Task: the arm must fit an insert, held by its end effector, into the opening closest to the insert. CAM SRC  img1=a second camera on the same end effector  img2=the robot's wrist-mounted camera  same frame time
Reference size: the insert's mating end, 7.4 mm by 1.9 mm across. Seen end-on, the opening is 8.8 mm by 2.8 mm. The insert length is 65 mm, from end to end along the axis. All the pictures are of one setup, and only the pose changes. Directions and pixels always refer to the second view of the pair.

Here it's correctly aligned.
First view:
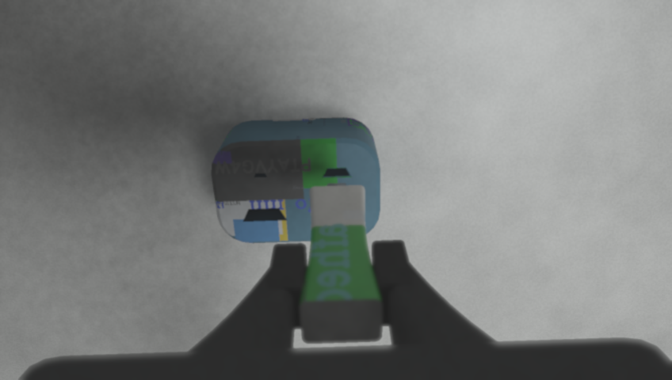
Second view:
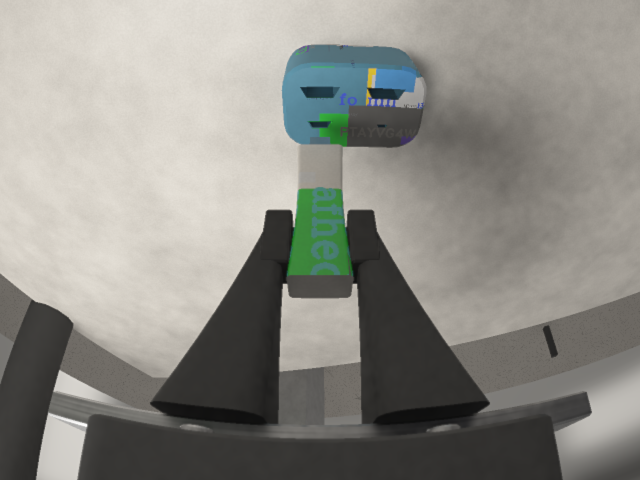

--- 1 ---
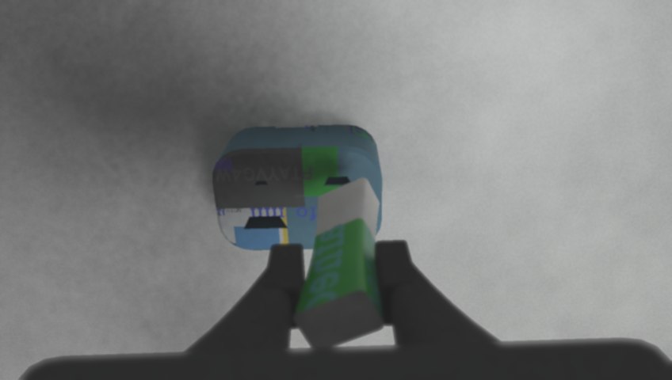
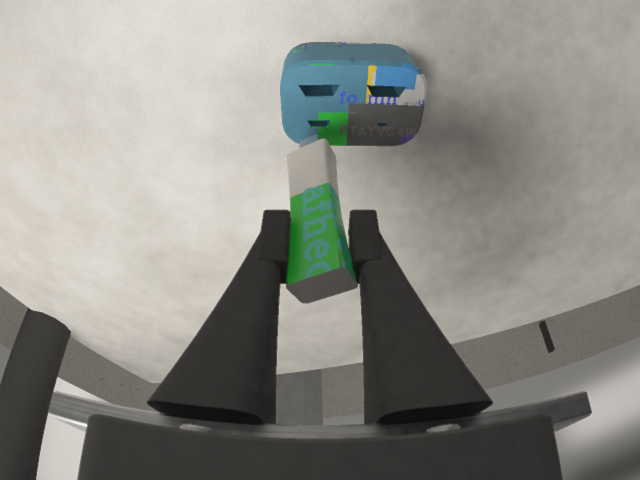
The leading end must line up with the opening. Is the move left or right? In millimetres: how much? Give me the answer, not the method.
right, 4 mm
